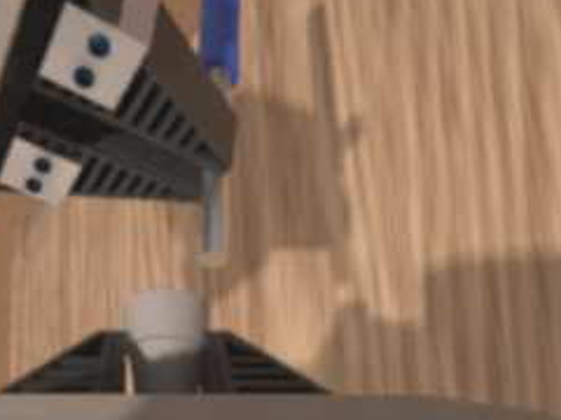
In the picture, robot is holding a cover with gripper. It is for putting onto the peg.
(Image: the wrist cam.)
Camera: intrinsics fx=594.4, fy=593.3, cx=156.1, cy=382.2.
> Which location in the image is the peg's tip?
(213, 259)

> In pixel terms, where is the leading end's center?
(166, 306)

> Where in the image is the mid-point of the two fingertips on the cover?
(163, 373)

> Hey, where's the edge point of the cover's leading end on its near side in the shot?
(165, 287)

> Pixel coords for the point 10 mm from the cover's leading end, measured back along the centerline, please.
(166, 360)

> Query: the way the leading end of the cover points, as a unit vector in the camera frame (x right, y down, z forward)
[0.00, -0.95, 0.30]

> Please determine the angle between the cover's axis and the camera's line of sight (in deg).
65

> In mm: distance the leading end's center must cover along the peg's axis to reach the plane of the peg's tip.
27.7 mm

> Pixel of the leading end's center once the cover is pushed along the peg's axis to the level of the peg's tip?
(174, 179)

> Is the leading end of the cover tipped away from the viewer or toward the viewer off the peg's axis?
toward

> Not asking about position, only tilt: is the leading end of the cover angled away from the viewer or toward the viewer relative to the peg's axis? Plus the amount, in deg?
5° toward

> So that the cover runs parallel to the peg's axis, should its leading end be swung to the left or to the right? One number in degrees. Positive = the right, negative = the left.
3

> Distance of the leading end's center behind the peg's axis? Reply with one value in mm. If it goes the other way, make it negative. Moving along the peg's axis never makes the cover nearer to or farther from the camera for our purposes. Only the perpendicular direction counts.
-26.7
